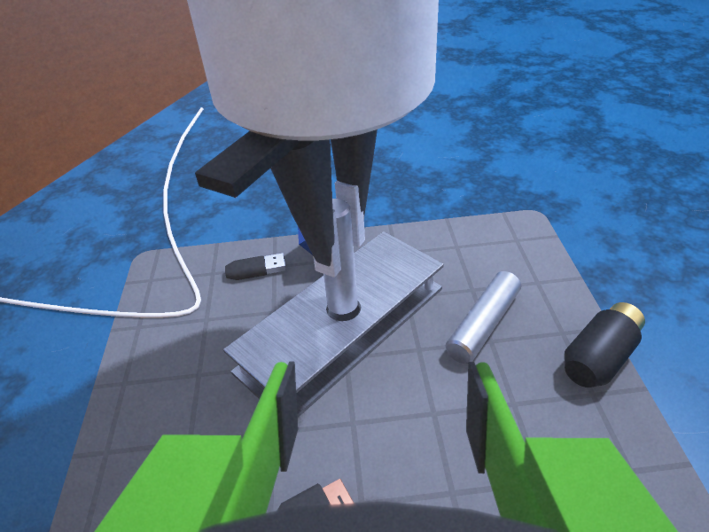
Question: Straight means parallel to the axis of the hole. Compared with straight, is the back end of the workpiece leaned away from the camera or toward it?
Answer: Away from the camera
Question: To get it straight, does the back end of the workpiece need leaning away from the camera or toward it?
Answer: Toward the camera
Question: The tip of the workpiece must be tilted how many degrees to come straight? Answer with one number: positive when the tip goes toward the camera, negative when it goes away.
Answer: -4°
